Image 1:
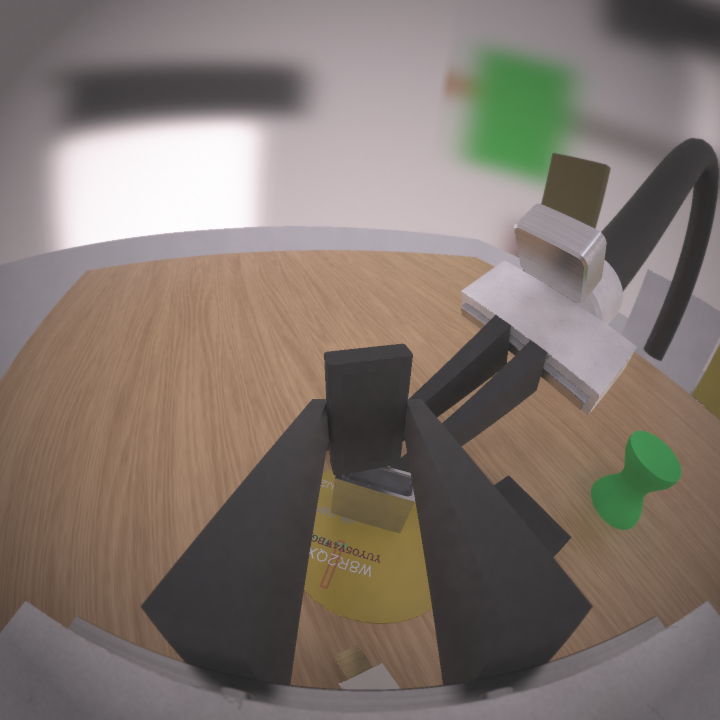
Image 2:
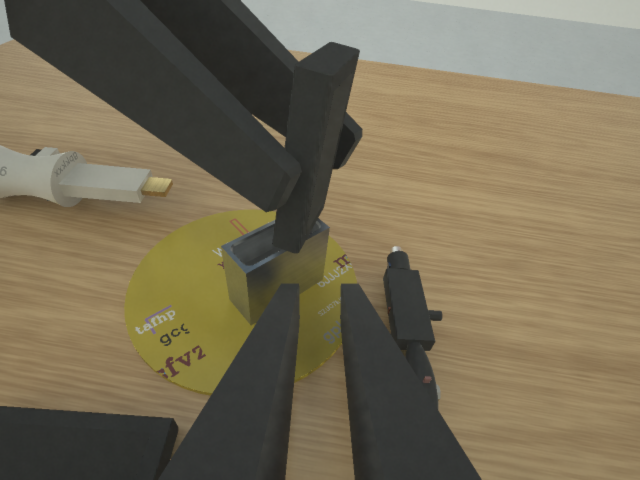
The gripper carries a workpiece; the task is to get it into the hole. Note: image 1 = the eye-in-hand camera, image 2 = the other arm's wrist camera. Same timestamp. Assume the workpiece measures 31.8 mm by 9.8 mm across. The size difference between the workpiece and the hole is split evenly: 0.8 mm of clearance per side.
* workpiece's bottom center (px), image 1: (365, 462)
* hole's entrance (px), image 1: (378, 477)
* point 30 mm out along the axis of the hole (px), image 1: (390, 433)
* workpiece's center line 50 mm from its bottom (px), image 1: (368, 372)
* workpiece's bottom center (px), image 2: (300, 224)
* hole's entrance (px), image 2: (277, 236)
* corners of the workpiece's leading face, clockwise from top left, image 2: (301, 198), (324, 206), (297, 255), (270, 245)
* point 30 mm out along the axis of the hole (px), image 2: (277, 167)
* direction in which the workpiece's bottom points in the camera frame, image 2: [-0.18, 0.74, 0.64]
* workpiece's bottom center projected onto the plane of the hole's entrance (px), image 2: (299, 231)
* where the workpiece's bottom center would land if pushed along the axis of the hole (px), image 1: (364, 467)
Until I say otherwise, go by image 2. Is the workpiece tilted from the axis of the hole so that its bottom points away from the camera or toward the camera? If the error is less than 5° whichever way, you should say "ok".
ok
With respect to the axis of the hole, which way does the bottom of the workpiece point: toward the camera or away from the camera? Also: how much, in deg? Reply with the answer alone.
toward, 3.7°
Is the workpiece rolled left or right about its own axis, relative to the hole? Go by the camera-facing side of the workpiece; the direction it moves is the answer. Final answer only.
right
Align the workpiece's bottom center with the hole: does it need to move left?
yes
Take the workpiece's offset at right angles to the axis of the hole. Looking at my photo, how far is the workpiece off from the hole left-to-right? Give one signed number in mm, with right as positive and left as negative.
+8.1 mm
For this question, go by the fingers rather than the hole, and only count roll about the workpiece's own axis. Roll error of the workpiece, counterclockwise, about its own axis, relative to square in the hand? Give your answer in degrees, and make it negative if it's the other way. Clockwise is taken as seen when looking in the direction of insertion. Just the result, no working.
15.4
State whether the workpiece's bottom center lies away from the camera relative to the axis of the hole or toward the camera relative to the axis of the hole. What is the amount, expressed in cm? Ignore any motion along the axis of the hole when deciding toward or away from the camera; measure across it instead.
away, 0.27 cm
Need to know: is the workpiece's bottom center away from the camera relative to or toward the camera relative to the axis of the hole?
away
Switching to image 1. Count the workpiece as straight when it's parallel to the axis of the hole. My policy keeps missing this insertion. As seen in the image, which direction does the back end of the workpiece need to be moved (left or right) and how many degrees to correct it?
Right, 6.8 degrees
